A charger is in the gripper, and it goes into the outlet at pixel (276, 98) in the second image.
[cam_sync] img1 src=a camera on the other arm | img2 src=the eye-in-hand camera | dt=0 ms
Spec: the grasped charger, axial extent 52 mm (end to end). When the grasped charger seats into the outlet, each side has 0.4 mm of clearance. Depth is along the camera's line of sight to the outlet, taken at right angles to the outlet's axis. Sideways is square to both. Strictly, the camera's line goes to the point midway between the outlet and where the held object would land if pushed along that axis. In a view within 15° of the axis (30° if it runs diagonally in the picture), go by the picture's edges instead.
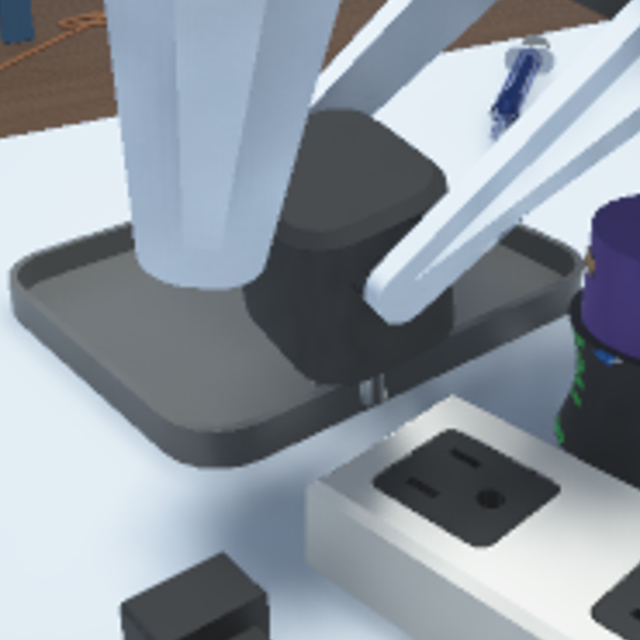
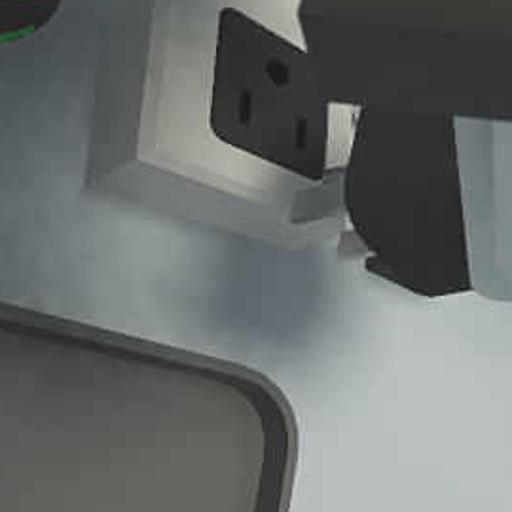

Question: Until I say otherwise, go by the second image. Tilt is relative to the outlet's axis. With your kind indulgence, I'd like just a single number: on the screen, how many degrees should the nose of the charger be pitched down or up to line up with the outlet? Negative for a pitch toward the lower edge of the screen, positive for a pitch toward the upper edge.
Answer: -5.6°

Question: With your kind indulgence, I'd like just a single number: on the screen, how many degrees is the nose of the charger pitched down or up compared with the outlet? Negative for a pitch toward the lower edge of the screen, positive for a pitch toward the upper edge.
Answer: +5.6°

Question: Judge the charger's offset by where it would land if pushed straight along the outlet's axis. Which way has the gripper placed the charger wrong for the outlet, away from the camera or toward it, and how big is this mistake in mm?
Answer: Toward the camera, 14.1 mm.

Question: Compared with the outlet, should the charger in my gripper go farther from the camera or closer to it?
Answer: It should go farther from the camera.

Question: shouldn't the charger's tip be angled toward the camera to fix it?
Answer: no

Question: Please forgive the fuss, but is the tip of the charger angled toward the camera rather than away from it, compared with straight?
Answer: Yes

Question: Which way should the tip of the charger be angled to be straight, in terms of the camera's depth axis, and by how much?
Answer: Away from the camera, 11.0°

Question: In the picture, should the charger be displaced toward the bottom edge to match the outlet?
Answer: No

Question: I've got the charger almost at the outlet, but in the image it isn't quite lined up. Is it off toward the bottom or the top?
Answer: bottom

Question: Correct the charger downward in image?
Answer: No

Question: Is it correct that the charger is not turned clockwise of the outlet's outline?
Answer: No

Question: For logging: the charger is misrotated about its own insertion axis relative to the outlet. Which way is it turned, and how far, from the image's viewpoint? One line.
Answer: clockwise 15.2 degrees
